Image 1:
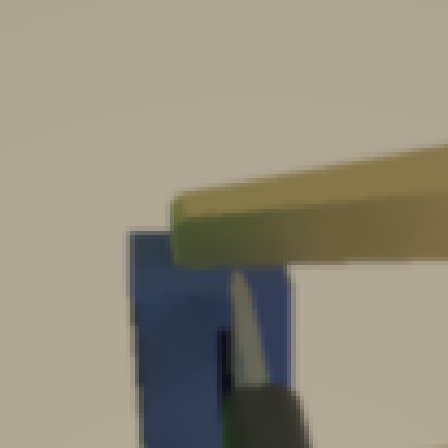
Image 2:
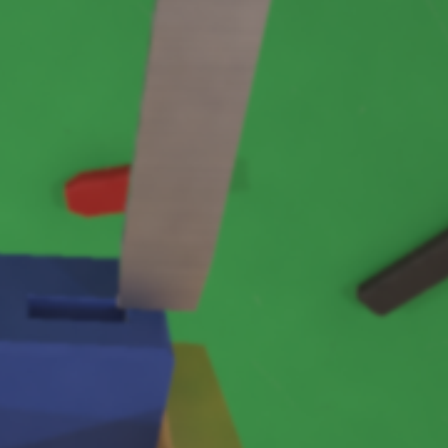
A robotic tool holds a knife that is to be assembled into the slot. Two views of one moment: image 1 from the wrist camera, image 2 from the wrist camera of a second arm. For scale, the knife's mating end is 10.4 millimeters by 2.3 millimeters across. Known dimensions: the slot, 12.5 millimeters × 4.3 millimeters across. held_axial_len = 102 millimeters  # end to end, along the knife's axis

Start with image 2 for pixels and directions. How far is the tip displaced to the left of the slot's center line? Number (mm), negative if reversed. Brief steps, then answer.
Tip at [156, 307], slot at [78, 308]
Gap along the axis ≈ 1.3 mm
Pushed straight in, it lands at [154, 315]
Its miss has a component of 76.5 px to the right
Scale that way ≈ 8.12 px/mm
Offset = 76.5 / 8.12 = 9.4 mm
So: -9.4
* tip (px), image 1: [237, 309]
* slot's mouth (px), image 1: [233, 374]
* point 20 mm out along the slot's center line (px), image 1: [244, 443]
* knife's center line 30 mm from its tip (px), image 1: [255, 410]
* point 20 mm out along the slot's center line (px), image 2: [93, 162]
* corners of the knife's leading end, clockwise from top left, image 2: [117, 302], [194, 306], [195, 311], [117, 308]
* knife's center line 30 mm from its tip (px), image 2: [199, 65]
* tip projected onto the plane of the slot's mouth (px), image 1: [236, 305]
